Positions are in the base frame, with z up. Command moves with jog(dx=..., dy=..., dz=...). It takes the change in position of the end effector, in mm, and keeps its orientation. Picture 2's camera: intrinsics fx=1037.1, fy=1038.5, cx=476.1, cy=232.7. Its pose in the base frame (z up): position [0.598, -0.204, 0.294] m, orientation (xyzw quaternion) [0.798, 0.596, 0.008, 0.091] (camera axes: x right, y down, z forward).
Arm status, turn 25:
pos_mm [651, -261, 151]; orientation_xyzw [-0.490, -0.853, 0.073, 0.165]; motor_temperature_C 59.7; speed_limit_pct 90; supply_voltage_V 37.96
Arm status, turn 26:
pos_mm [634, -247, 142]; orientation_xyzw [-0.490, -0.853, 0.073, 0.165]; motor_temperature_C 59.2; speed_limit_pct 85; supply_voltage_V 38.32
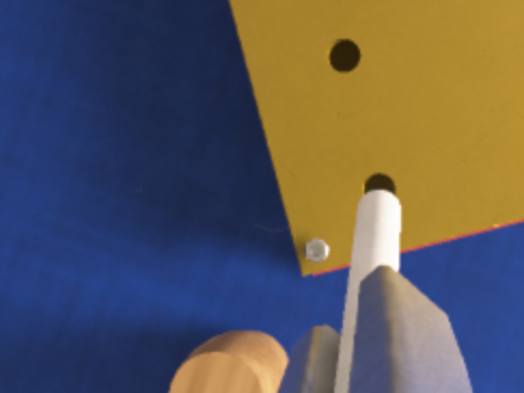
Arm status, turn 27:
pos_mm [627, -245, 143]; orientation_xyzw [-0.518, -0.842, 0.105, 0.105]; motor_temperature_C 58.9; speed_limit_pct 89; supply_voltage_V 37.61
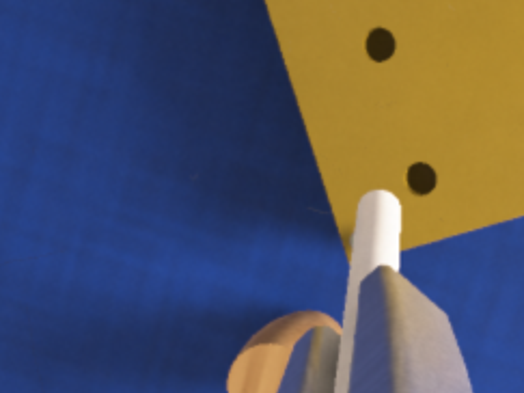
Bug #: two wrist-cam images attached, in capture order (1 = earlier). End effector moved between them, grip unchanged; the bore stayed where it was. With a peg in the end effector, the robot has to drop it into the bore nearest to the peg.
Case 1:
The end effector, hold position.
jog(dx=0, dy=0, dz=0)

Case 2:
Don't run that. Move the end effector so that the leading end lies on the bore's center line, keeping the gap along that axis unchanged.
jog(dx=0, dy=-2, dz=0)

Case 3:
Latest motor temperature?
58.9 C
